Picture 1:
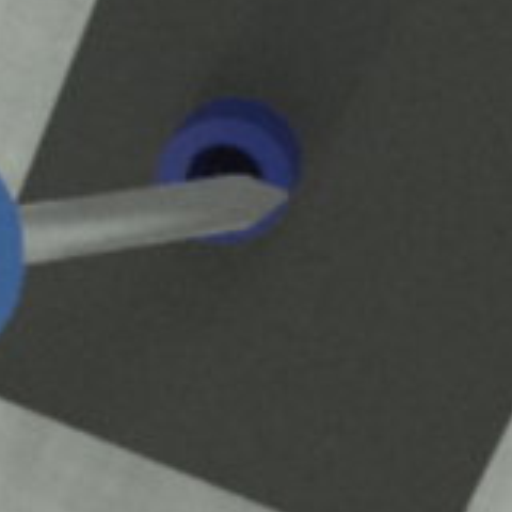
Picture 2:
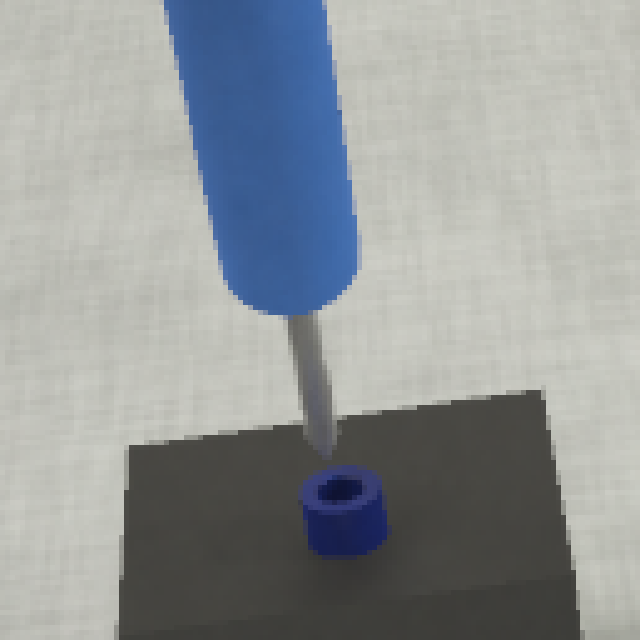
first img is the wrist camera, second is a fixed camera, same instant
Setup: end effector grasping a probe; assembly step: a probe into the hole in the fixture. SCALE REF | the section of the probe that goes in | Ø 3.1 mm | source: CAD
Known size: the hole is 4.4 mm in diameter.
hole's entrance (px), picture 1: (223, 181)
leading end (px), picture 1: (284, 195)
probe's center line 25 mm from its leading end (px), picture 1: (25, 234)
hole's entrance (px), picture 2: (340, 488)
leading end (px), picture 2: (327, 457)
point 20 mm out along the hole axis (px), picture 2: (308, 301)
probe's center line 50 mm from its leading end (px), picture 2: (268, 135)
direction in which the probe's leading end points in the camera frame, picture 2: [0.11, 0.50, 0.86]
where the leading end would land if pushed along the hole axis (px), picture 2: (329, 469)
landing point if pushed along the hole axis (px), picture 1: (287, 189)
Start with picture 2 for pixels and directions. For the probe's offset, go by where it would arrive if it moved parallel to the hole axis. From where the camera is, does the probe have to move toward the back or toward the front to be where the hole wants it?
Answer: front
